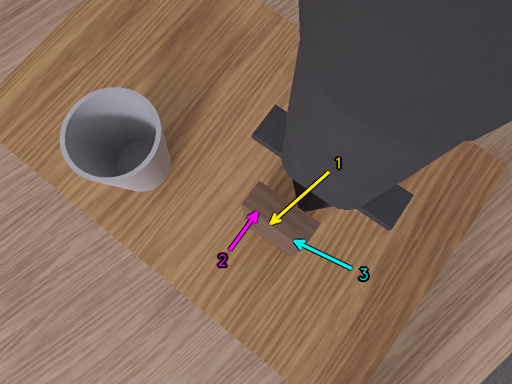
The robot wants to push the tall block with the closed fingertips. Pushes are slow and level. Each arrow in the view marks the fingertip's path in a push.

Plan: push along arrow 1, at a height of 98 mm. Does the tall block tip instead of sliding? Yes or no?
Yes
